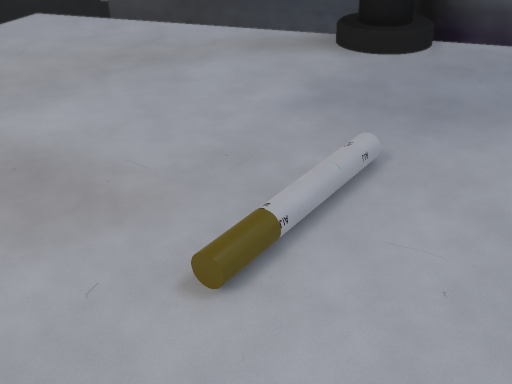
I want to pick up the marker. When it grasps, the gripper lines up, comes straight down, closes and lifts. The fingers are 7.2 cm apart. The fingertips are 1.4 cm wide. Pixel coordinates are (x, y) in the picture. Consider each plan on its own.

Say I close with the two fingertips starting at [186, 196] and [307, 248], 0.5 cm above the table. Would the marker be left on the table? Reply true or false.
false

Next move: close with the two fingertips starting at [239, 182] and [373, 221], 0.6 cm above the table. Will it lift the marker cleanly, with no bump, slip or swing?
Yes.

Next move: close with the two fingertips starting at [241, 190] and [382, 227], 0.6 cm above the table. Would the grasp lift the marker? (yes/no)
yes

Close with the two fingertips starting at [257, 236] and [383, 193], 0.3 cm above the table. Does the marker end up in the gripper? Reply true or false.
false

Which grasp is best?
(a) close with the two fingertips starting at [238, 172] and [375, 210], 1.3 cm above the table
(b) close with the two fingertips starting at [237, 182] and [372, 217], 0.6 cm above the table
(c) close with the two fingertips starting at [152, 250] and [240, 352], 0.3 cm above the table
(b)

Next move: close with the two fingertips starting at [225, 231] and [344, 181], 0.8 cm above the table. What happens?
A finger hits the marker on the way in.

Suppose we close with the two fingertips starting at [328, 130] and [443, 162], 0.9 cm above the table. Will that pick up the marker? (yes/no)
no

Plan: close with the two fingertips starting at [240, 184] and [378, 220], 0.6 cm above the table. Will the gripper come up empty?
No

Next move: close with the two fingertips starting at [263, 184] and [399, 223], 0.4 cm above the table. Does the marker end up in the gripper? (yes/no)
yes
